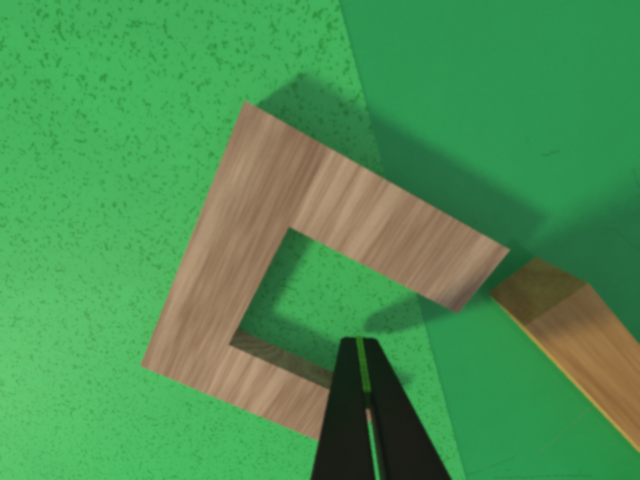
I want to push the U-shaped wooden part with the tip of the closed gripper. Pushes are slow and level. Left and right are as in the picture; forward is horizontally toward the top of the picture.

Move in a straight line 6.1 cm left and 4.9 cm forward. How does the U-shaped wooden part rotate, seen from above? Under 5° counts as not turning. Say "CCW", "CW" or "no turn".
no turn
